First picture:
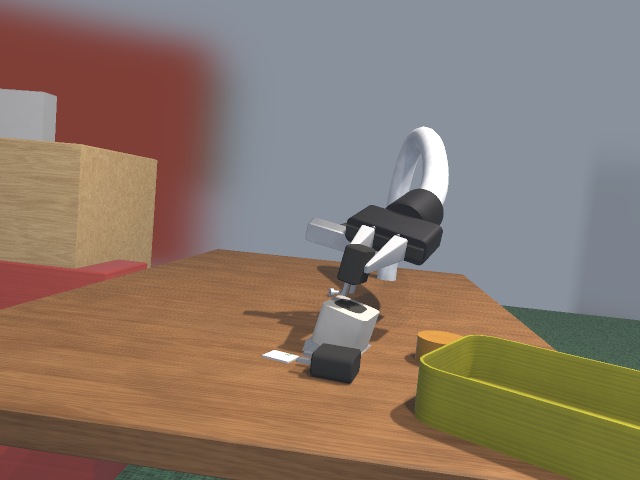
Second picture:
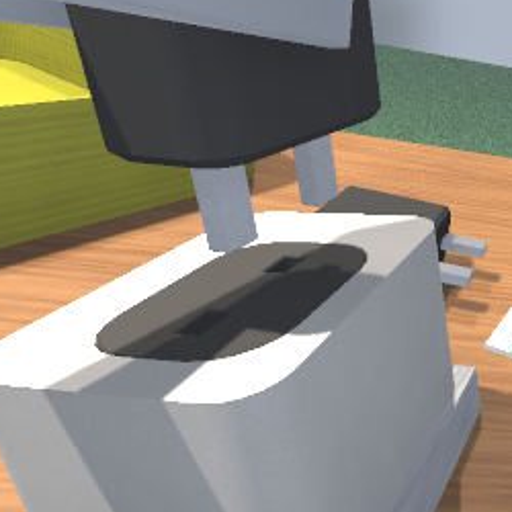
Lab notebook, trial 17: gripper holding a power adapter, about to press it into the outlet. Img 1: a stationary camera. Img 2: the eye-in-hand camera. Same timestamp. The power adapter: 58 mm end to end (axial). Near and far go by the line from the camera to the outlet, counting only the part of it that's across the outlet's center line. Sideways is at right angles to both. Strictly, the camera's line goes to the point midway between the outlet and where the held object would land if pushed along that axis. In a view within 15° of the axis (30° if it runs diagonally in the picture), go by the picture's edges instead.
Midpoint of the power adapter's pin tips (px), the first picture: (347, 294)
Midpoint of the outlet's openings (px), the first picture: (350, 305)
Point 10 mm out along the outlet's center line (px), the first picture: (353, 297)
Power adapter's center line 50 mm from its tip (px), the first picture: (359, 253)
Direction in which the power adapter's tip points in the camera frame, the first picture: [-0.27, 0.95, 0.14]
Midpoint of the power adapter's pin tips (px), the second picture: (282, 221)
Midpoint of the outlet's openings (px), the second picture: (248, 289)
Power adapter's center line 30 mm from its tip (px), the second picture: (251, 56)
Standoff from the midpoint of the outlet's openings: 12.4 mm
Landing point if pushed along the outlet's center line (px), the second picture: (295, 281)
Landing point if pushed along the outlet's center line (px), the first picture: (344, 304)
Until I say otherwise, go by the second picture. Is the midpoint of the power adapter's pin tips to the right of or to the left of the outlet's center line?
Right
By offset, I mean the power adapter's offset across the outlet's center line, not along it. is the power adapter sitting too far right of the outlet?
yes
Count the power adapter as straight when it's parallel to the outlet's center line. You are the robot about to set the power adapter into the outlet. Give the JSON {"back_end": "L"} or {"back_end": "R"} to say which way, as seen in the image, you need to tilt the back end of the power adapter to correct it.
{"back_end": "L"}
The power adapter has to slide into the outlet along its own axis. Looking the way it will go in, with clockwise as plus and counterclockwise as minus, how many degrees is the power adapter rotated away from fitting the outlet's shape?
+5°
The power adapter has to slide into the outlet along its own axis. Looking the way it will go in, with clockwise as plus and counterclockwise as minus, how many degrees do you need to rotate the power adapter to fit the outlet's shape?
-5°
